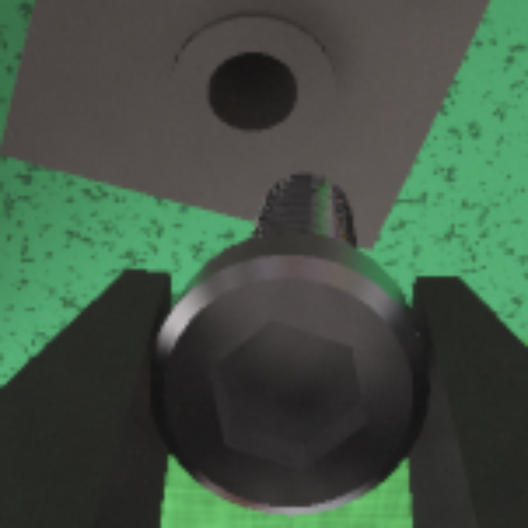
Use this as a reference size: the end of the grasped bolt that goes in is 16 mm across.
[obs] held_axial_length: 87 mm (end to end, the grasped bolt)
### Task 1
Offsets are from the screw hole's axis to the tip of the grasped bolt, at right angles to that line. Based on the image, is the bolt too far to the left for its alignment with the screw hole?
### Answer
No

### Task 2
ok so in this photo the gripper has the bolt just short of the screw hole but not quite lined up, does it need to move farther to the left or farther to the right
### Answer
farther to the left

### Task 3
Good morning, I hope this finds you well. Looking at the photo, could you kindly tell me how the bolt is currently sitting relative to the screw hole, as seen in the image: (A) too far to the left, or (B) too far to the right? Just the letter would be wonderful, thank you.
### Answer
B

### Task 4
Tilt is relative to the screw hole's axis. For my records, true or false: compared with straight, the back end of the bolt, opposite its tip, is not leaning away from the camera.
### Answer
True

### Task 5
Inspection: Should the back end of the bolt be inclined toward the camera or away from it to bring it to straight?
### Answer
The back end should be inclined 26° away from the camera.

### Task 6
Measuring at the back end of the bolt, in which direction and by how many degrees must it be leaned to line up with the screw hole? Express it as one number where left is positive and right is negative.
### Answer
-3°

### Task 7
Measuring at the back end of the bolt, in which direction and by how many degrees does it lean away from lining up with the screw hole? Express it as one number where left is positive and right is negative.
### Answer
+3°

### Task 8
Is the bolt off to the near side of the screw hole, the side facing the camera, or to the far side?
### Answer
far
